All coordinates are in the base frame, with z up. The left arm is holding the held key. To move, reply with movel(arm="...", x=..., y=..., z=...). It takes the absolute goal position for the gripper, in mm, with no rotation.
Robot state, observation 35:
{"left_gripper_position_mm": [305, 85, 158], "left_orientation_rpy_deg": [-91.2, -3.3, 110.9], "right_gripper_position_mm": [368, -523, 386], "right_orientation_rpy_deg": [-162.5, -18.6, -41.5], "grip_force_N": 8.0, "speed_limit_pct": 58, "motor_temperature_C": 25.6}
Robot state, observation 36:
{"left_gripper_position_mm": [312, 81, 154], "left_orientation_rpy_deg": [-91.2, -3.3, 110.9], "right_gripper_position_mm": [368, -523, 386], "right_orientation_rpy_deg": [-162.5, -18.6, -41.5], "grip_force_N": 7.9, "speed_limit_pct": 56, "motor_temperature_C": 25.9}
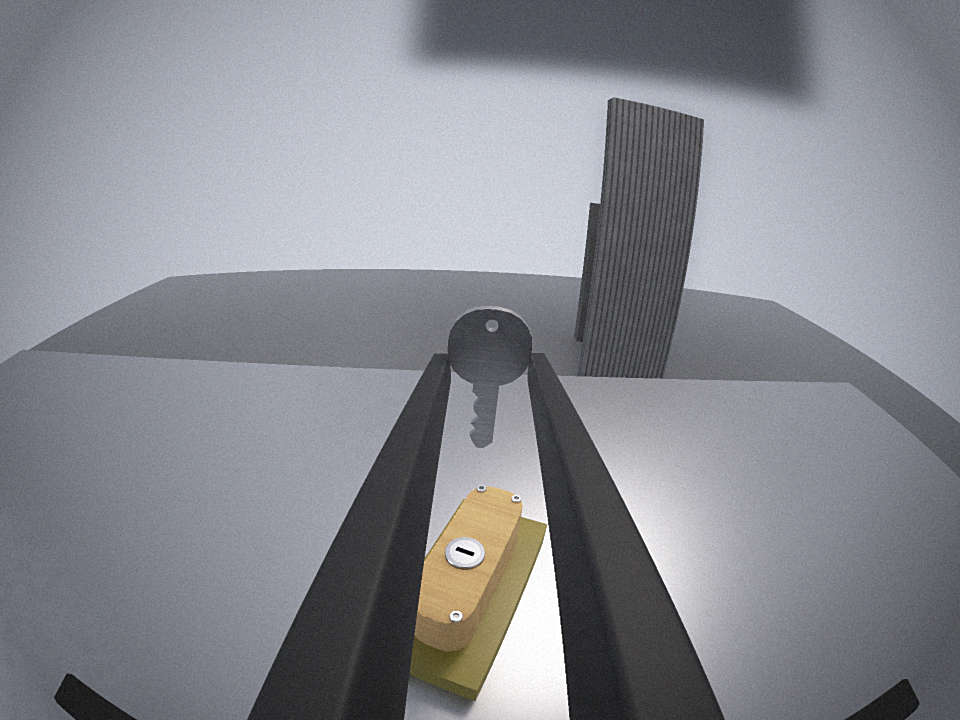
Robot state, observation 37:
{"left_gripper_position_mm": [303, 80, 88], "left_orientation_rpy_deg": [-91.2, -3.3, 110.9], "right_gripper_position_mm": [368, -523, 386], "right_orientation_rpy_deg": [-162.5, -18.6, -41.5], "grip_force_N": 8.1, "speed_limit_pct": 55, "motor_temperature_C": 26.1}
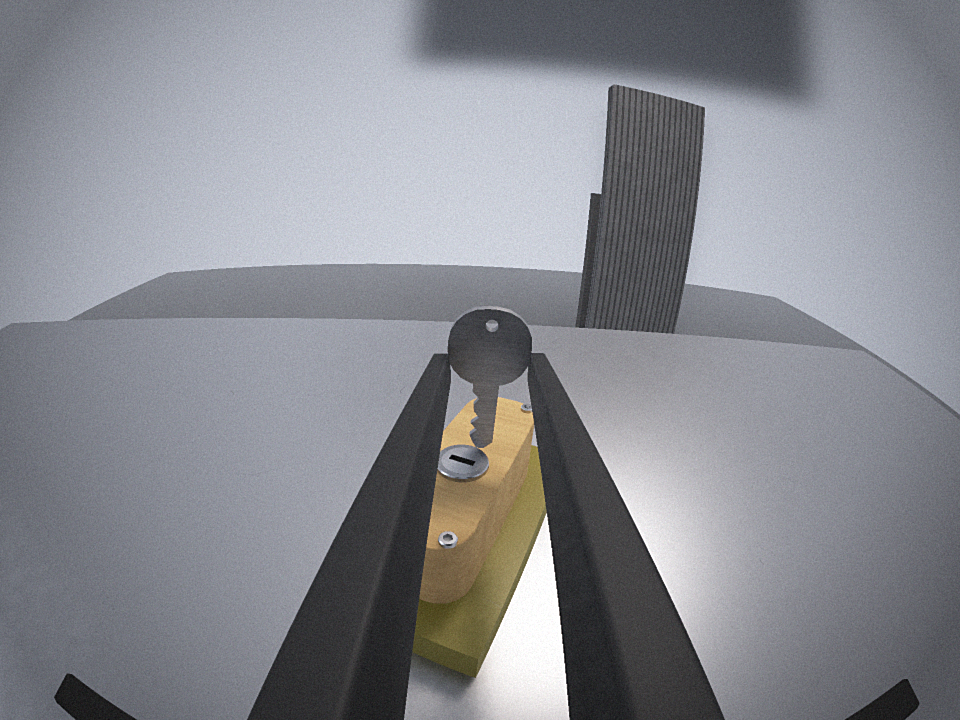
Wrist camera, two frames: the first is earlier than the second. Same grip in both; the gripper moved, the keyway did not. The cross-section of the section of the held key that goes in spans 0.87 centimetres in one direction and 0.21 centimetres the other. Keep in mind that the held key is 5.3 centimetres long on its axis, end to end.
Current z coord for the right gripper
386
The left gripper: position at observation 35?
[305, 85, 158]
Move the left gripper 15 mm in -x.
movel(arm="left", x=288, y=80, z=88)
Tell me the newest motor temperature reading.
26.1 C
